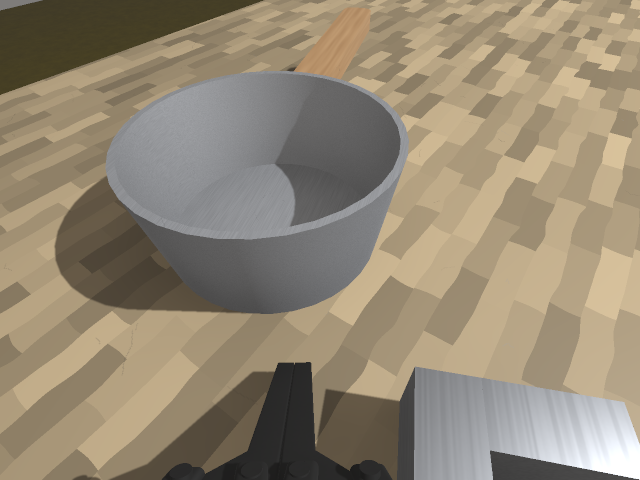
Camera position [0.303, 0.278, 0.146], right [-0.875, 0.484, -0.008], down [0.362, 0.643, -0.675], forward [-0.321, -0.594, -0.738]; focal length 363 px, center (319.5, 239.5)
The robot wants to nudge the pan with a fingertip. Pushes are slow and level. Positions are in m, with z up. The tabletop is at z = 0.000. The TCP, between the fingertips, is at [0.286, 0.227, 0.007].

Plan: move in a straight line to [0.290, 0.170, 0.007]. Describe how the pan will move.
It slides, and turns clockwise by about 10° (seen from above).
